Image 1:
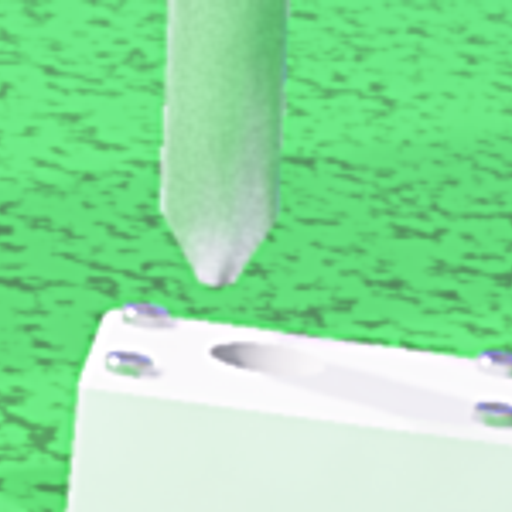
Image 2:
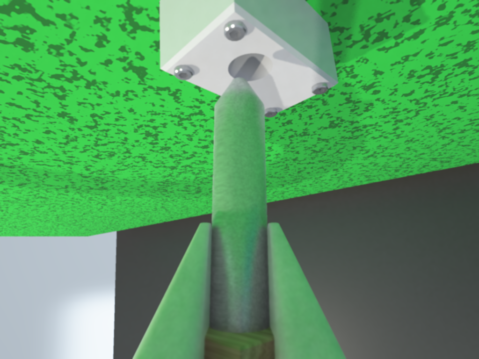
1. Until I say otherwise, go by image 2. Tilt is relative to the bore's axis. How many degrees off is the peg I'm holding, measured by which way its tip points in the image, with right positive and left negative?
4°
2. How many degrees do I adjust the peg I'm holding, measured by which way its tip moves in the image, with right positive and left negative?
-4°
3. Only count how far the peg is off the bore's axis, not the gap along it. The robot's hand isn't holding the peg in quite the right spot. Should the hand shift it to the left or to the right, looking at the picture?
It should shift it to the right.
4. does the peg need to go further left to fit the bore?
no
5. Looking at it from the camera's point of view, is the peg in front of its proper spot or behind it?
front
